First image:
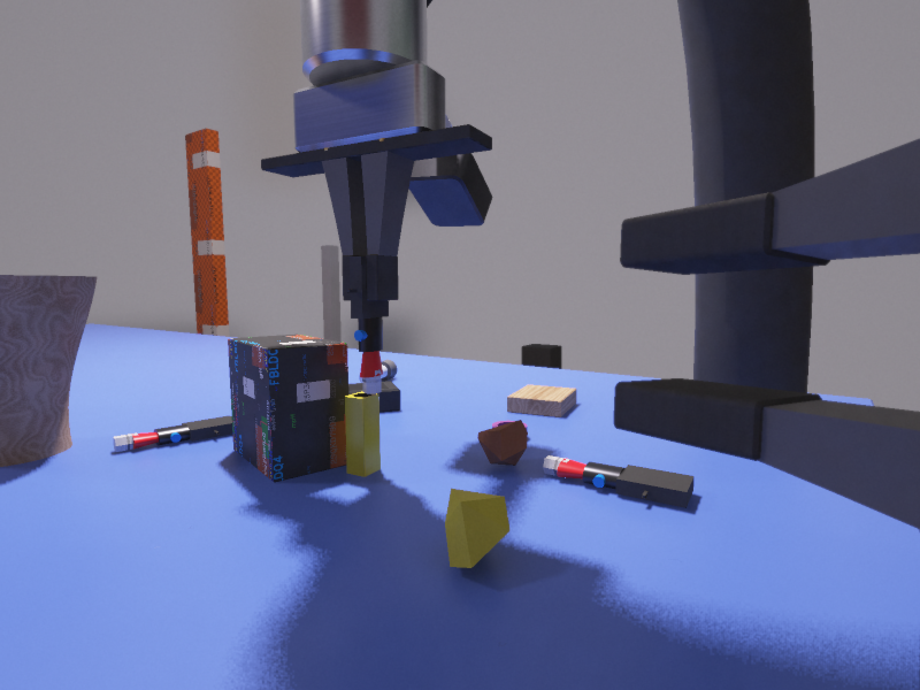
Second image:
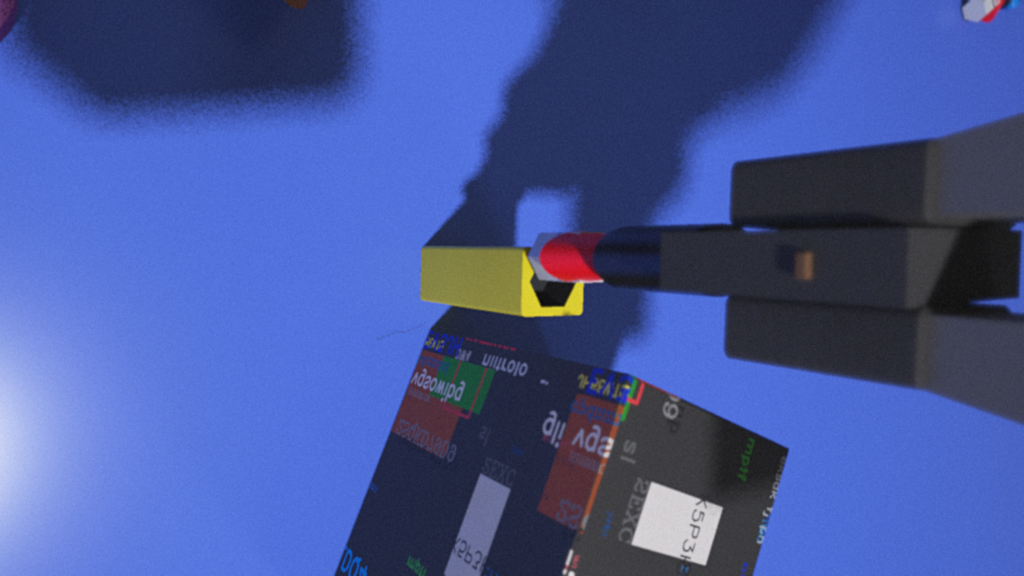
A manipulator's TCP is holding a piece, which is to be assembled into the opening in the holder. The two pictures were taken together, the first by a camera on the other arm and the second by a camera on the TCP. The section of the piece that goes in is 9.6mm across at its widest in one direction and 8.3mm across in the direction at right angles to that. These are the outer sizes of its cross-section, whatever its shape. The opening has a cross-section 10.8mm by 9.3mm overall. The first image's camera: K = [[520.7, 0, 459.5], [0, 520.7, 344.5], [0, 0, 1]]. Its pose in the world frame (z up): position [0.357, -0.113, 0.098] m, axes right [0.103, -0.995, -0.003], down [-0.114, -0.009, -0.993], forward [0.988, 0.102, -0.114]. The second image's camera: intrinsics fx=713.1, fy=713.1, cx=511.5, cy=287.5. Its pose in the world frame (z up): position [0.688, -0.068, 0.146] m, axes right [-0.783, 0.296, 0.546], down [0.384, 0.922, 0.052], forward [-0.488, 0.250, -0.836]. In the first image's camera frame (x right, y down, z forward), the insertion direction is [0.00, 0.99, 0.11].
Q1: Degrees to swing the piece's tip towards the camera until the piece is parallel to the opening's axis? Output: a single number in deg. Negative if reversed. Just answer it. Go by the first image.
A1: 0
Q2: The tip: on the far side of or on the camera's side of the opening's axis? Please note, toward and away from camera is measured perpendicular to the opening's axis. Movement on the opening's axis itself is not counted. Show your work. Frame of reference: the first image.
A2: The first image: tip at x=372, y=392, opening at x=362, y=395
The second image: tip at x=548, y=256, opening at x=553, y=281
Let g be the gap along the axis, d the offset away from the first image's camera, and s the offset to the right in the first image
s ≈ 5.2 mm
In the first image it looks 1.3 mm out along the axis: 0.98 g + 0.2 d = 1.3
In the second image it looks -1.2 mm out along the axis: 0.6 g - 0.6 d - 0.54 s = -1.2
Solving: g = 1.6 mm, d = -1.1 mm
Final answer: camera's side
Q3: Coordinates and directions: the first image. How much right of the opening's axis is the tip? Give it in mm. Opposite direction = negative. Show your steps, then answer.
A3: Tip at x=372, y=392, opening at x=362, y=395
Gap along the axis ≈ 1.6 mm
Pushed straight in, it lands at x=372, y=395
Its miss has a component of 10.0 px right
Scale that way ≈ 1.94 px/mm
Offset = 10.0 / 1.94 = 5.2 mm
Final answer: 5.2
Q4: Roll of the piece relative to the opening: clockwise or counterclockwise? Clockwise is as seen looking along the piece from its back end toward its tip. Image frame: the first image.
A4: counterclockwise
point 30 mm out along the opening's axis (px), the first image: x=360, y=338
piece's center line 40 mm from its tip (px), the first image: x=370, y=315
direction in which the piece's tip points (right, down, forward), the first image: [0.00, 0.99, 0.11]
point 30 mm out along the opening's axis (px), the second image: x=674, y=290
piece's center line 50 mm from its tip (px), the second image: x=793, y=261
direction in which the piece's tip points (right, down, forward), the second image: [-0.55, -0.05, 0.84]
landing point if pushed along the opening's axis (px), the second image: x=543, y=255
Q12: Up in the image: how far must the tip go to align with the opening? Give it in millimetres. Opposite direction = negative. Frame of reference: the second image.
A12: -4.6
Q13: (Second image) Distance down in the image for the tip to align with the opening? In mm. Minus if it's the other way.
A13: 4.6
